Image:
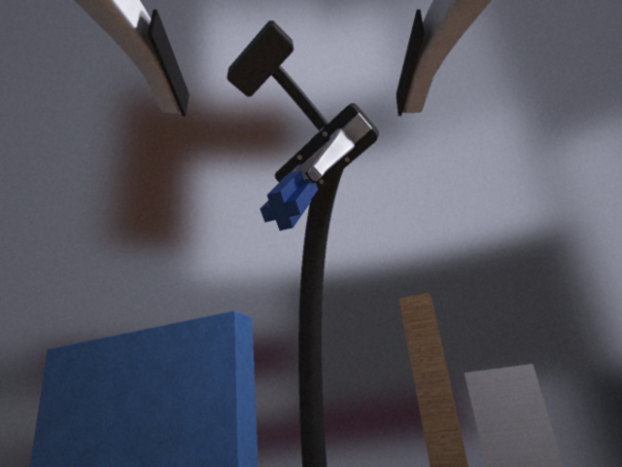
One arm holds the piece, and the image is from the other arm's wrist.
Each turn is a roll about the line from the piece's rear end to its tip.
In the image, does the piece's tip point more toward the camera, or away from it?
toward
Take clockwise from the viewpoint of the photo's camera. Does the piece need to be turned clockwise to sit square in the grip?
no
